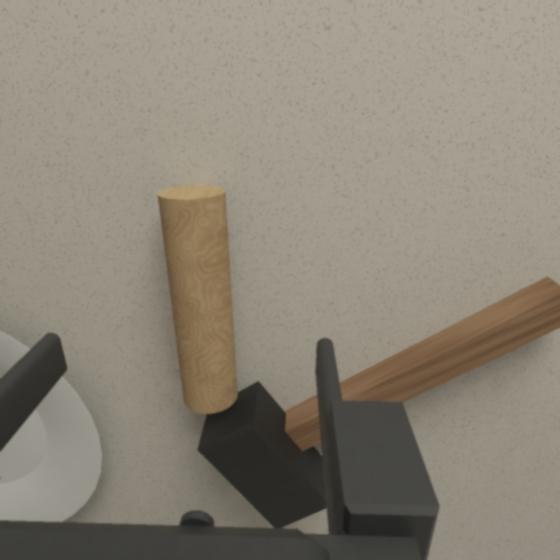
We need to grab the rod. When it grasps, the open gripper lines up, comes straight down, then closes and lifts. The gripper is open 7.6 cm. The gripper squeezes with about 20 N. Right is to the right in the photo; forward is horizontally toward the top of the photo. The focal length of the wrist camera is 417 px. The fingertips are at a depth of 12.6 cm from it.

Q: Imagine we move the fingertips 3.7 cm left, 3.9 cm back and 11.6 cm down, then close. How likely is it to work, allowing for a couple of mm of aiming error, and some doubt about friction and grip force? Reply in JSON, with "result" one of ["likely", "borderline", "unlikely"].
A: {"result": "borderline"}
